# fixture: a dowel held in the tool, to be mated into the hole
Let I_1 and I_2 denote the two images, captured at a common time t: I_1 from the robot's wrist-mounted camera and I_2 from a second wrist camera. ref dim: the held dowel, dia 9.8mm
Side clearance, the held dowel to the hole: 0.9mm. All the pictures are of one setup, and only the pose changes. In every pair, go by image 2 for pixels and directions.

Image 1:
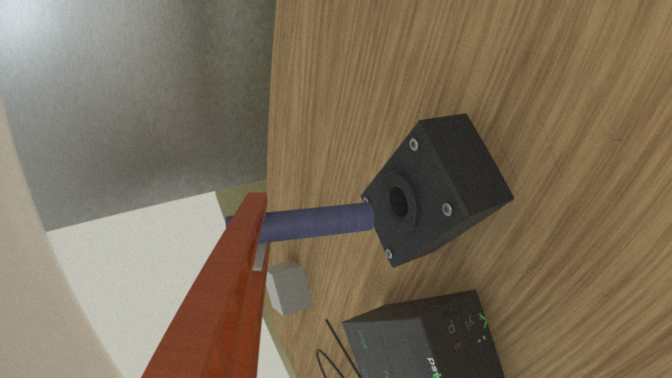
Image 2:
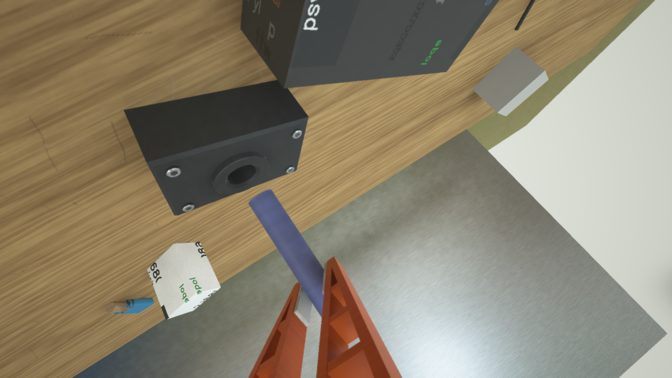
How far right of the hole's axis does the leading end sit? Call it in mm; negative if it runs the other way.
+1.7
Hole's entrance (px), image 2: [243, 176]

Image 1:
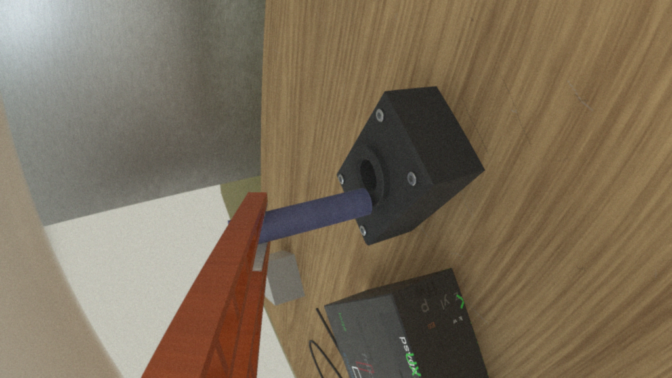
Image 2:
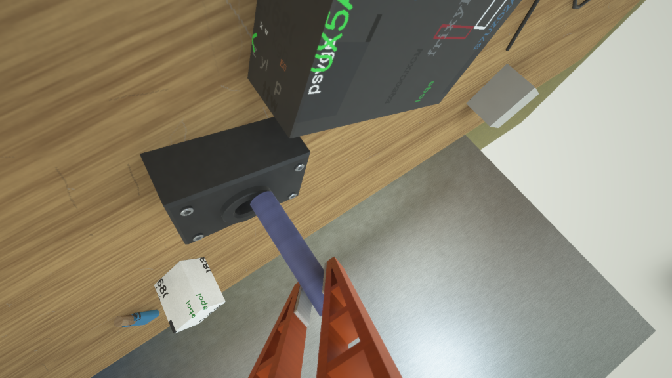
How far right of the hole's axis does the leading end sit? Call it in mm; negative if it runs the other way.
+5.8
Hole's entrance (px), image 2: [249, 208]

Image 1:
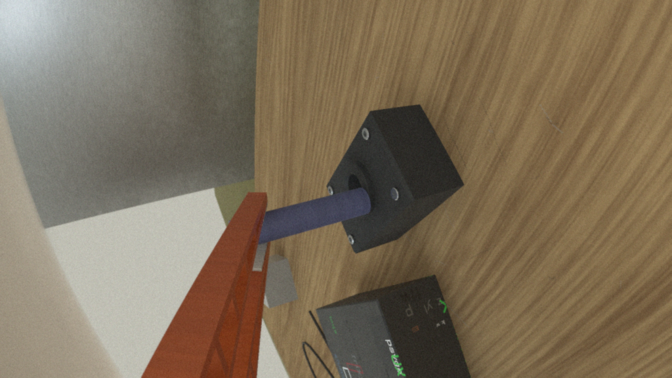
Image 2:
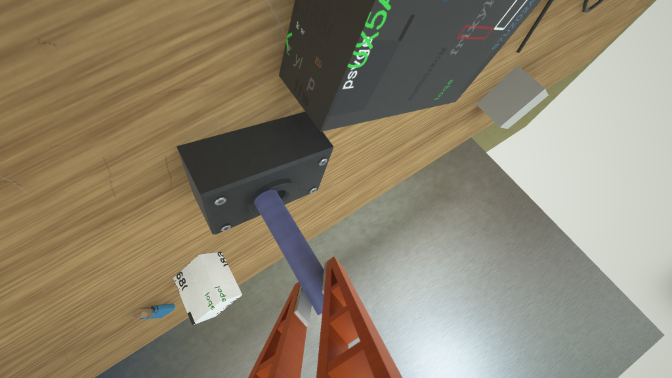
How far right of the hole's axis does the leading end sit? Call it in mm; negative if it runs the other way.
-2.7
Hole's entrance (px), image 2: [274, 200]

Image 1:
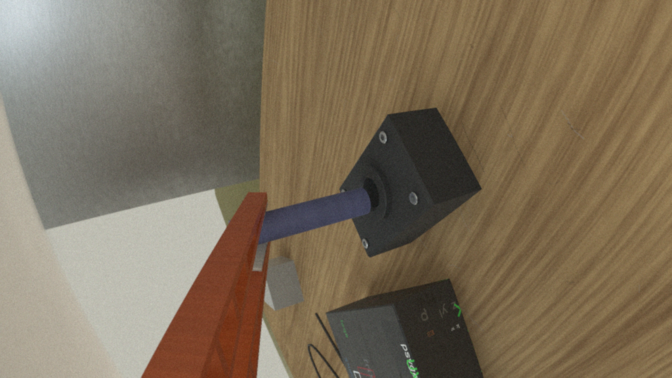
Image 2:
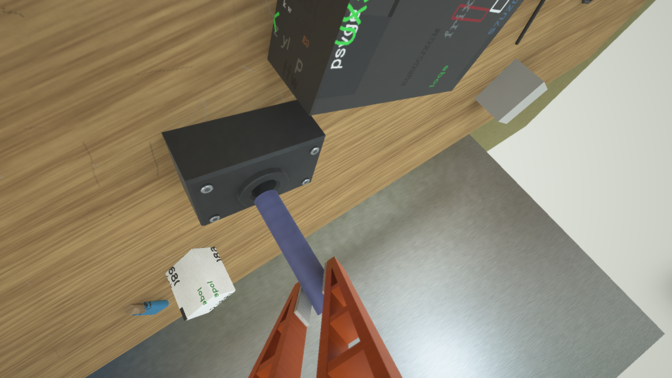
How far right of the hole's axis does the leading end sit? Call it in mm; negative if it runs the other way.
-1.4
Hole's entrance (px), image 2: [265, 190]

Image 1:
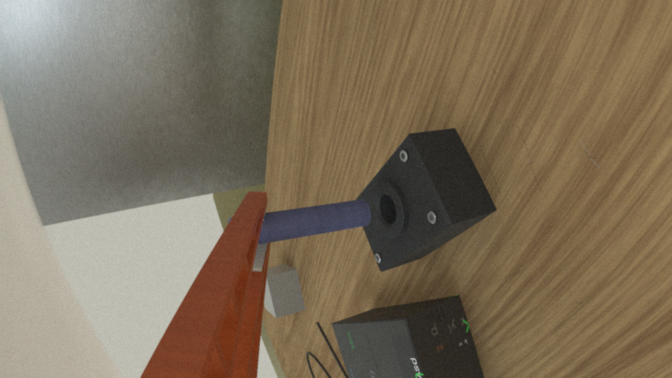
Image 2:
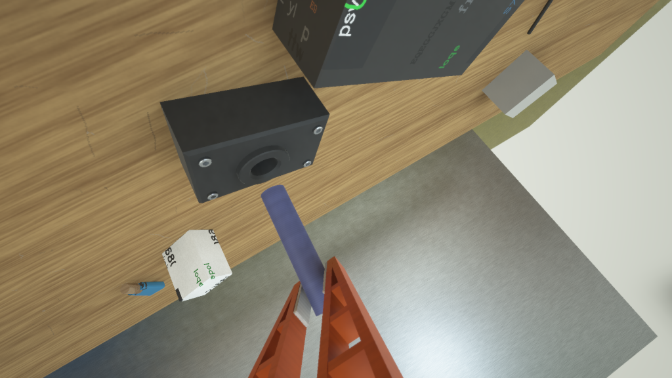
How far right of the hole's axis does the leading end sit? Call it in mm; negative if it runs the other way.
-1.9
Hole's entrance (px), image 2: [265, 168]

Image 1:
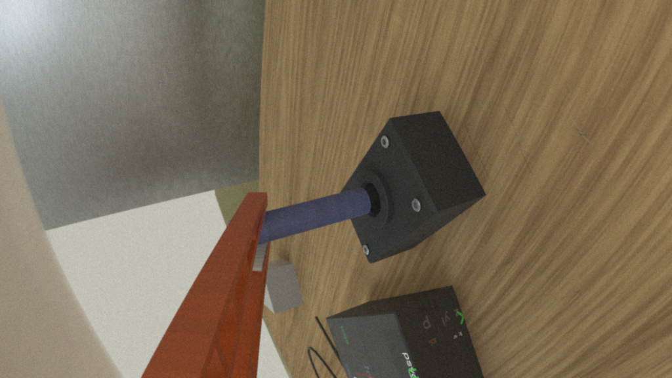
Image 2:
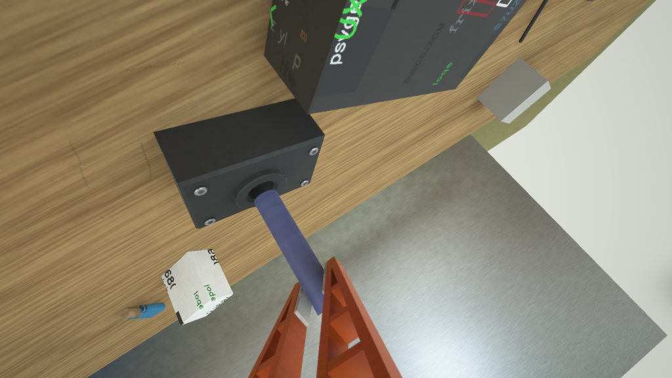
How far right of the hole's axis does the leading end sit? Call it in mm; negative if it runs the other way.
0.0
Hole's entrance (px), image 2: [262, 192]
